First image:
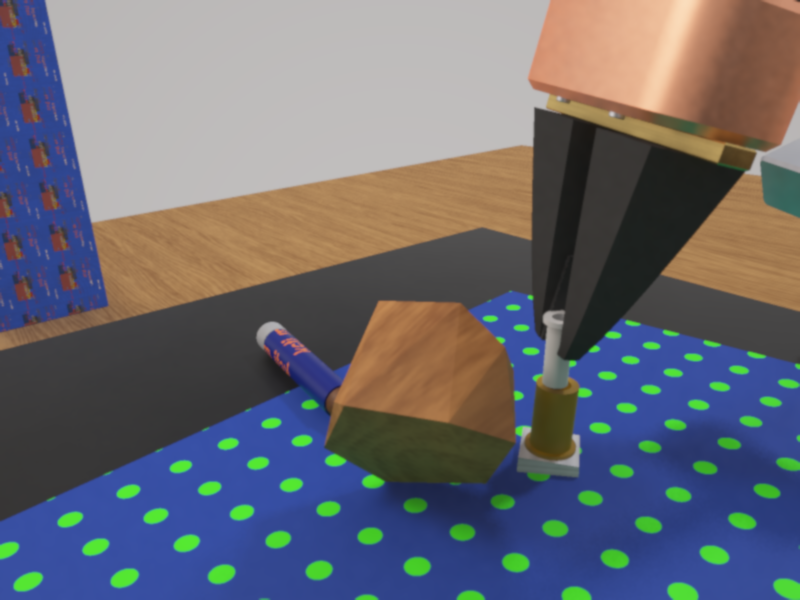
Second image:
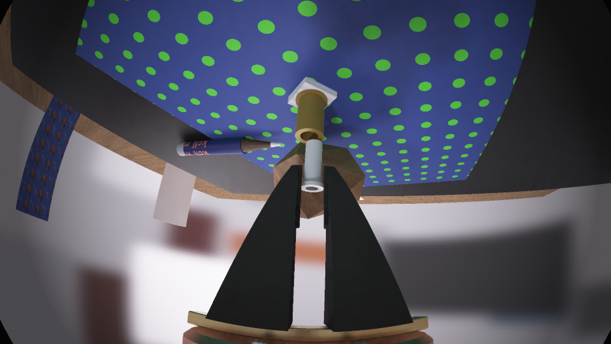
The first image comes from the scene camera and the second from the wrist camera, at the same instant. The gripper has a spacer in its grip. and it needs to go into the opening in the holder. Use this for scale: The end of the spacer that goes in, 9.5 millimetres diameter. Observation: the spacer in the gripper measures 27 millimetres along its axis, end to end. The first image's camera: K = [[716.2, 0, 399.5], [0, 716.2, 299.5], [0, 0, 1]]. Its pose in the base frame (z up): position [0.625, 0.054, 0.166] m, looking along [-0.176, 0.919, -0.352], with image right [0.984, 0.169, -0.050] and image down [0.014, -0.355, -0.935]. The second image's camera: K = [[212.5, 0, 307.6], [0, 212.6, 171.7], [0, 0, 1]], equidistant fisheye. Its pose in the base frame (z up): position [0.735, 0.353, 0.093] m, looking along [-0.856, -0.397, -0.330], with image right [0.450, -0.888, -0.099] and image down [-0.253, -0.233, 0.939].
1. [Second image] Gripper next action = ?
Move the spacer 3.1 mm left and 3.2 mm toward the camera. Then push it straight in.
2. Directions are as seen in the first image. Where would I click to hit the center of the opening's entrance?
(557, 383)
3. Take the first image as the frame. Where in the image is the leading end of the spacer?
(554, 382)
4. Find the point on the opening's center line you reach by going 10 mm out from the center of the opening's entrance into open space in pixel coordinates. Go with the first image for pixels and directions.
(560, 360)
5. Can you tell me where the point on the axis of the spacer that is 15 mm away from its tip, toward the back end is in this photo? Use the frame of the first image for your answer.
(558, 347)
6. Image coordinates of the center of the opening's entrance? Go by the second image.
(309, 136)
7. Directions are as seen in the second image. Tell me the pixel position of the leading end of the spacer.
(314, 143)
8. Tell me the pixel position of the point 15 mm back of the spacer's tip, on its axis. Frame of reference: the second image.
(313, 167)
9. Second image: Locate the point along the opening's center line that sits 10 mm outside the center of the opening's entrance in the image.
(308, 151)
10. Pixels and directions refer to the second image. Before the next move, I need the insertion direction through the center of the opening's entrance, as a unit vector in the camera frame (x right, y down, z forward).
[0.06, -0.92, 0.40]
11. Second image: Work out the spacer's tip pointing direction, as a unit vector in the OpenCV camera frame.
[0.05, -0.93, 0.37]
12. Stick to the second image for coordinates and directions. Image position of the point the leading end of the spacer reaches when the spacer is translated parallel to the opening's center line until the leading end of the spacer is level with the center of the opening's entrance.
(314, 139)
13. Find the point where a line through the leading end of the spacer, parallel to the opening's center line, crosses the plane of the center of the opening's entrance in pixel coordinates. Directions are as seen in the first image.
(554, 388)
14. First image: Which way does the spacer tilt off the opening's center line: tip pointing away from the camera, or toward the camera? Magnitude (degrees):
1 degree away
